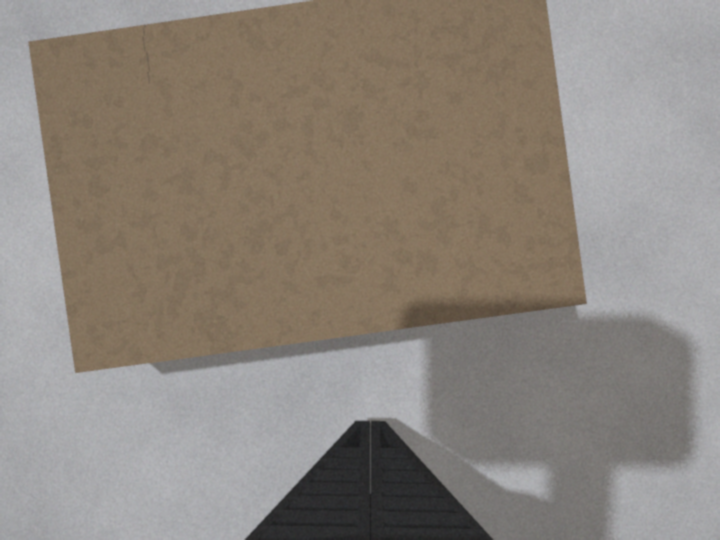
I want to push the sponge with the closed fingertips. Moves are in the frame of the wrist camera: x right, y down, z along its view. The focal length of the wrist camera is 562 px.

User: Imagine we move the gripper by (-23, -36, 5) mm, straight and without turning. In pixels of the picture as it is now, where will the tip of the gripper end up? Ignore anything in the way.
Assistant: (276, 277)

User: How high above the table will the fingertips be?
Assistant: 4 mm

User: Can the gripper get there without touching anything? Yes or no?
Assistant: No

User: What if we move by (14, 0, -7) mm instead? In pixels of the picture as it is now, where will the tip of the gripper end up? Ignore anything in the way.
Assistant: (432, 442)

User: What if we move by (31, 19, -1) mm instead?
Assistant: (505, 515)

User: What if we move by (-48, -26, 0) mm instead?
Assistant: (167, 321)
